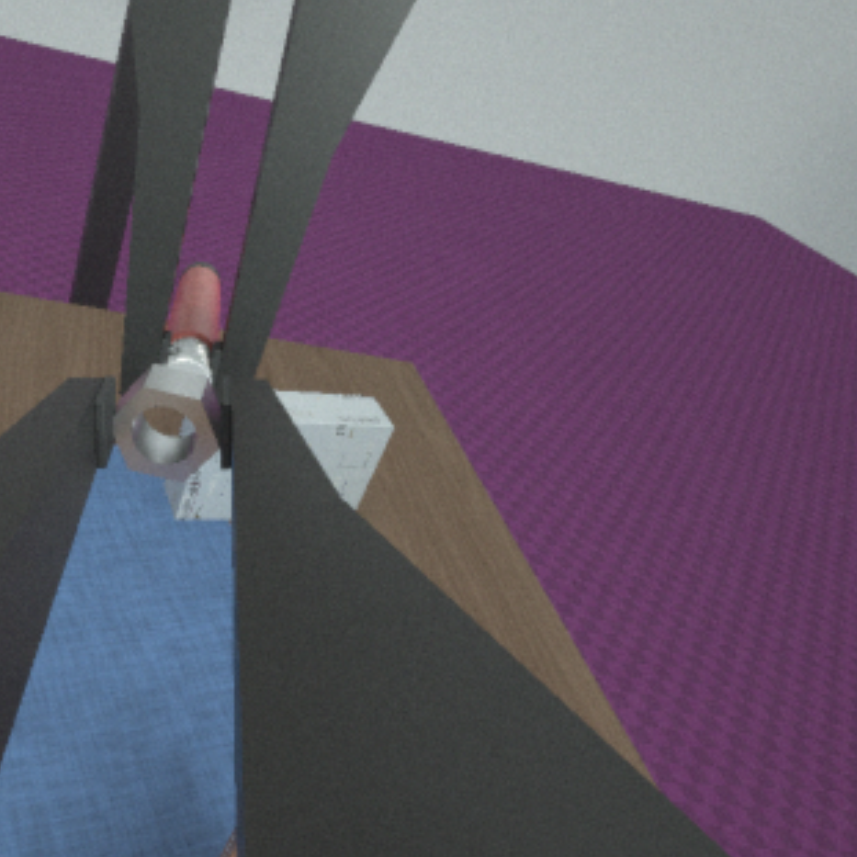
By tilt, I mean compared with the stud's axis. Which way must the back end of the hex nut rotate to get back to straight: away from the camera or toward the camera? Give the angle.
Toward the camera, 11°
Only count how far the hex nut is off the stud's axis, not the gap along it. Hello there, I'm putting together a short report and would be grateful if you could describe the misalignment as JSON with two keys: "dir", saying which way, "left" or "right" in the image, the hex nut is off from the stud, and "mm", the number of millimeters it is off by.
{"dir": "left", "mm": 1.4}
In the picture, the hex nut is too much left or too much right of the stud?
Too much left
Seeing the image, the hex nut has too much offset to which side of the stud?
The left
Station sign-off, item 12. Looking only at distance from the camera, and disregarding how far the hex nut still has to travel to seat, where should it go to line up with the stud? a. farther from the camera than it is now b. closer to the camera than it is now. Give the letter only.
b
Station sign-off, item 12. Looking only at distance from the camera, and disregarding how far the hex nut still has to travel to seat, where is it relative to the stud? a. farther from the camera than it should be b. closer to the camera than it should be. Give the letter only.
a
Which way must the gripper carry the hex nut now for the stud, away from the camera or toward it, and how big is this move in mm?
Toward the camera, 2.4 mm.
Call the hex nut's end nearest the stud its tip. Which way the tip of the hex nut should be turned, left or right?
It should be turned to the left.
